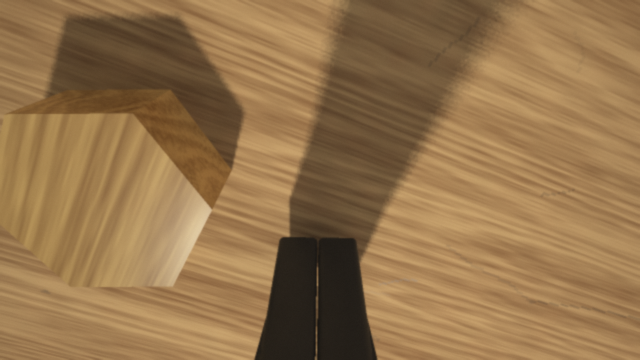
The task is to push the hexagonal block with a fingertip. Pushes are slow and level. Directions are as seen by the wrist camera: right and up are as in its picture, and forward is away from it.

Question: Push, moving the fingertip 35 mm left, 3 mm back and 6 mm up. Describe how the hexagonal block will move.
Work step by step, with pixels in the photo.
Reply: The push goes from (317, 272) to (161, 250).
In the photo, it goes mostly left.
The center of mass is at (120, 188). Projected to the push's height, it's at (123, 185).
The push's line passes below the center of mass.
Pushing left, below the center of mass, turns it clockwise.
Answer: It slides, and turns clockwise by about 25° (seen from above).
